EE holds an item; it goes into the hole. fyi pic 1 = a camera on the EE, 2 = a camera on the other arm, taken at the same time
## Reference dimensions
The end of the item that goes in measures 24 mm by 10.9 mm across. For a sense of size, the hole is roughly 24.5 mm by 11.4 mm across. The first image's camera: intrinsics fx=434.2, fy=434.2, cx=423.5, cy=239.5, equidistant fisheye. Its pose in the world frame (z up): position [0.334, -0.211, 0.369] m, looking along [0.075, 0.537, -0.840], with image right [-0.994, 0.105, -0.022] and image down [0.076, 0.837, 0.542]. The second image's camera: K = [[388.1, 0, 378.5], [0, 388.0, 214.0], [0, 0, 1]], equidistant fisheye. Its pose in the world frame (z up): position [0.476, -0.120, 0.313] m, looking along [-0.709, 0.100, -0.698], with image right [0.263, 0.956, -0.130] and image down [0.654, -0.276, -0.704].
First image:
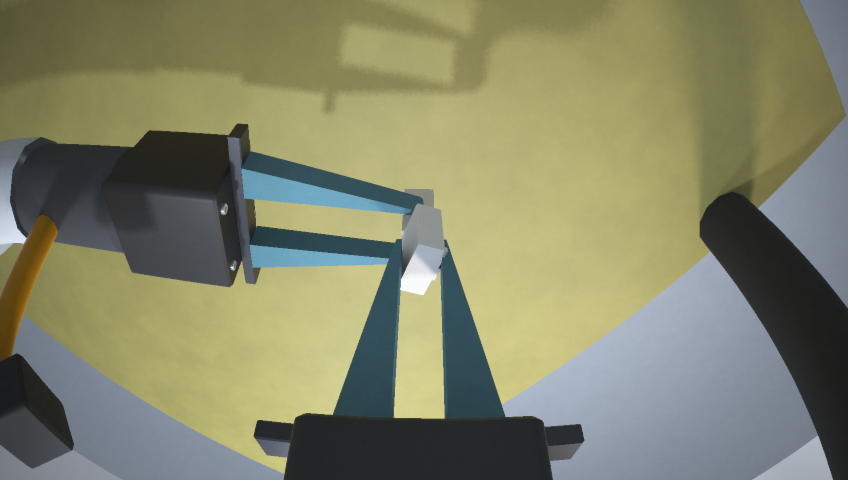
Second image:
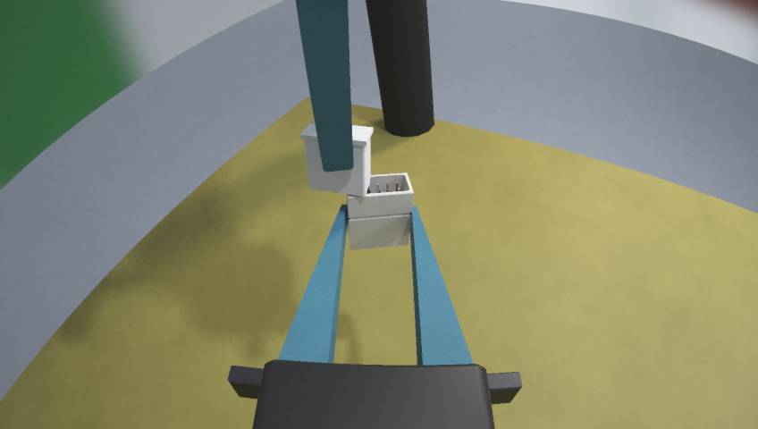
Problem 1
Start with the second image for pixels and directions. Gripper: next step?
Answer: Twist the item 20° counterclockwise, as seen from its back end. Shift the item 16 mm right and 1 mm away from the camera. Then guide it straight in.
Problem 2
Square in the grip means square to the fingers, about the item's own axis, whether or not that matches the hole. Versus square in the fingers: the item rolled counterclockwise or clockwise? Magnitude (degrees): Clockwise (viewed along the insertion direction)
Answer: 20° clockwise
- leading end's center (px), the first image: (419, 227)
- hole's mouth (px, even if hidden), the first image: (417, 254)
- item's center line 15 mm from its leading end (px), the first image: (420, 251)
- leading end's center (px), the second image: (339, 185)
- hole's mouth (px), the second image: (378, 184)
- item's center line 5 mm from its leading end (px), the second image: (339, 175)
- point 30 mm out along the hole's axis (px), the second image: (380, 121)
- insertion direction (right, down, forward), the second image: [-0.02, 0.74, 0.67]
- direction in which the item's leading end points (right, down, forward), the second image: [-0.02, 0.76, 0.65]
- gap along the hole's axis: 0 mm
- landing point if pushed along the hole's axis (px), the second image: (339, 186)
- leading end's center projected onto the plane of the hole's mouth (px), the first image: (419, 226)
